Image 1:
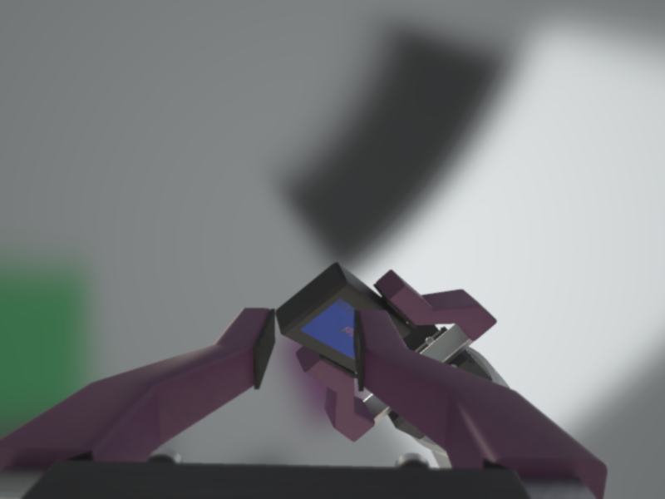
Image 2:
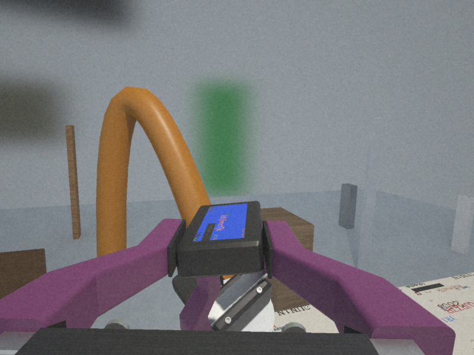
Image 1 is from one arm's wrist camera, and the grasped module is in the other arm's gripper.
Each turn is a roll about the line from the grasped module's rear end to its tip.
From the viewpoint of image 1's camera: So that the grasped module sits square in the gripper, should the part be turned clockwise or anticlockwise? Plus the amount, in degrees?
7° anticlockwise
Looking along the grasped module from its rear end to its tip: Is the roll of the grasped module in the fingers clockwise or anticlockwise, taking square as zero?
anticlockwise
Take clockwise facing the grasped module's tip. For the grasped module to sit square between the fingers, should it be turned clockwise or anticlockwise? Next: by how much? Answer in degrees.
7° anticlockwise
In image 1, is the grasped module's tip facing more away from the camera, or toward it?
toward
